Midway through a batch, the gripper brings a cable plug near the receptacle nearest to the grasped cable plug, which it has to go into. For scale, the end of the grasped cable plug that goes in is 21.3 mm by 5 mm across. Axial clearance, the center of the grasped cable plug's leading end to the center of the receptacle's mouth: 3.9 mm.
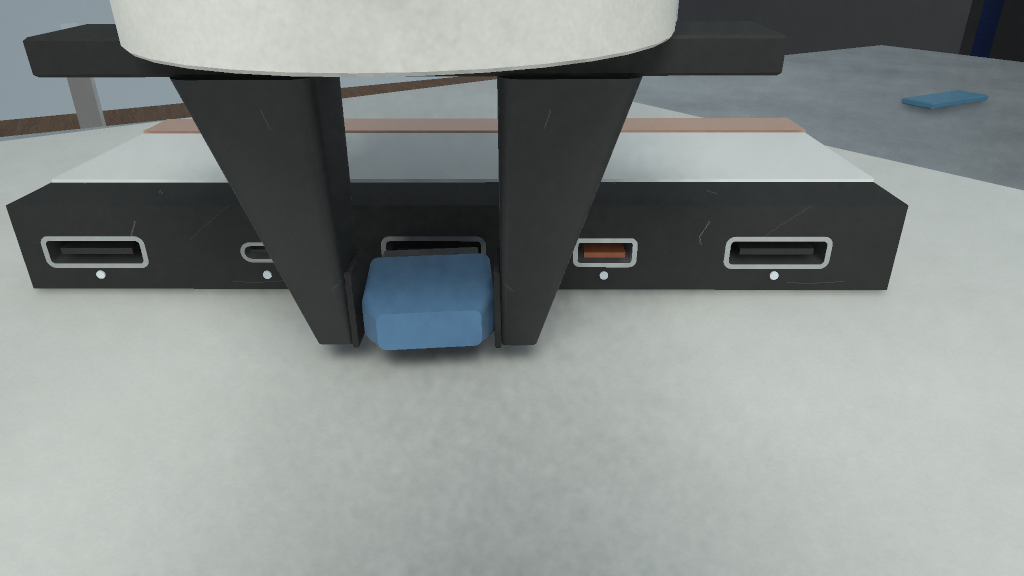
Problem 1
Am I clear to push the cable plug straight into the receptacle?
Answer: Not yet. Swing the cable plug's tail end 6° left and 2° away from the camera, pivoting on its leading end. Then guide it straight in.
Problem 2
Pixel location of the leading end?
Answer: (431, 258)
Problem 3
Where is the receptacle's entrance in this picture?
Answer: (433, 252)
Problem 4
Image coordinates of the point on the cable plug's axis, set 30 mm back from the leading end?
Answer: (430, 320)
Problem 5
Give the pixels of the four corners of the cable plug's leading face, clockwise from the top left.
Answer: (383, 250), (478, 246), (478, 266), (385, 270)
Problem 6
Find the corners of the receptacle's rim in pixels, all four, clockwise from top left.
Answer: (385, 241), (480, 241), (481, 264), (387, 263)
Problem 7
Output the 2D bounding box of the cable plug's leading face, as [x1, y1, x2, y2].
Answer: [383, 246, 478, 270]
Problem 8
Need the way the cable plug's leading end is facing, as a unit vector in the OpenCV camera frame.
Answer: [-0.09, -0.43, 0.90]
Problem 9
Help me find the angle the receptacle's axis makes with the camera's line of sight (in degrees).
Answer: 24°
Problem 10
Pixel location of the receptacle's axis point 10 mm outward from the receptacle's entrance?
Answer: (428, 270)
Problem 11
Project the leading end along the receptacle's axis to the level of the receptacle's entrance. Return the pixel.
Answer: (433, 251)
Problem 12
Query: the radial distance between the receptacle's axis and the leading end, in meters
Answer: 0.0002 m
